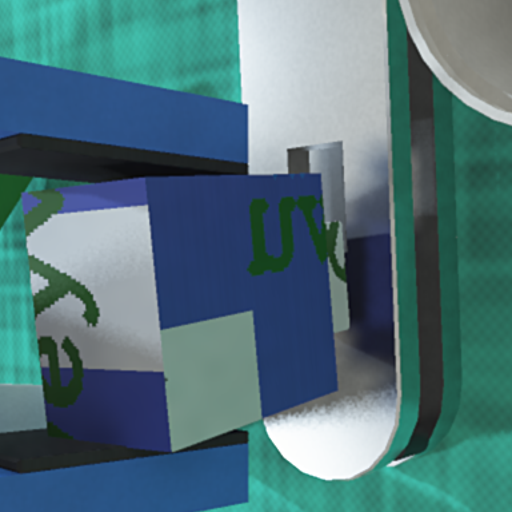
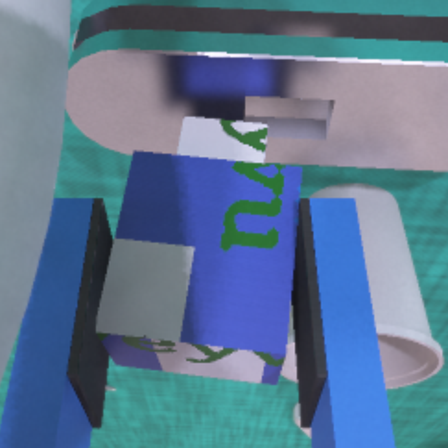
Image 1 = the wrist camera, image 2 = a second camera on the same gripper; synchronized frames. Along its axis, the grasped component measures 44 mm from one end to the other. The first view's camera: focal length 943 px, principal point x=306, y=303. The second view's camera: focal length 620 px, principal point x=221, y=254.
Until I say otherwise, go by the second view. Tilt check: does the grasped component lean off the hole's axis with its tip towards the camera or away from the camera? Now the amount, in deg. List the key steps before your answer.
If it were straight, the grasped component would be seen about 49° from end-on
It's seen about 55° from end-on
Its rear end leans 55 - 49 = 6° away from the camera, so its tip points towards the camera
=> towards, 6 deg
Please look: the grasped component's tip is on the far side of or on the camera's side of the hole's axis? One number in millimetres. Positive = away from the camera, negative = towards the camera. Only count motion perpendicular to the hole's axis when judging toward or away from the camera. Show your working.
The second view: tip at x=226, y=135, hole at x=287, y=118
The first view: tip at x=318, y=275, hole at x=316, y=199
Let g be the gap along the axis, d the offset away from the second view's camera, and s the offset to the right in the second view
s ≈ -11.4 mm
In the second view it looks 3.0 mm out along the axis: 0.74 g + 0.67 d + 0.04 s = 3.0
In the first view it looks -0.6 mm out along the axis: 0.64 g - 0.76 d + 0.09 s = -0.6
Solving: g = 2.9 mm, d = 1.9 mm
=> 1.9
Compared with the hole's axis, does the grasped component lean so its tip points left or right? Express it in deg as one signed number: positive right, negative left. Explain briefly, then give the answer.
Tip at x=226, y=135
30 mm back along its center line: x=204, y=282
If it were straight, that would be at x=215, y=276
The difference has a component of 11.6 px left
At about 5.98 px/mm, that's 11.6 / 5.98 = 1.9 mm
Its rear end leans asin(1.9 / 30) = 4° that way, so its tip points right
=> 4
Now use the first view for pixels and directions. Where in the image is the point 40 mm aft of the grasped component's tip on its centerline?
x=117, y=312
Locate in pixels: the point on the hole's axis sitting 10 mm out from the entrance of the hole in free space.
x=271, y=197
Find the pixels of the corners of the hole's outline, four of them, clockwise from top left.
x=286, y=148, x=342, y=140, x=347, y=252, x=291, y=254
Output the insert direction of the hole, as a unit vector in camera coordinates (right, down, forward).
[0.65, -0.06, 0.76]
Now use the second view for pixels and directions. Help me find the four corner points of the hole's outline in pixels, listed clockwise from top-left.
x=245, y=96, x=335, y=100, x=326, y=139, x=243, y=136
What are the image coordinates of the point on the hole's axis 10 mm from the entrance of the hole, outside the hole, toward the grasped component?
x=286, y=161
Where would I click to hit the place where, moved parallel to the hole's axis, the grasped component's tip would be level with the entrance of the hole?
x=227, y=123
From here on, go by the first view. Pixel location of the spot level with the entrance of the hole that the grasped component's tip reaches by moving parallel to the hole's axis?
x=330, y=275
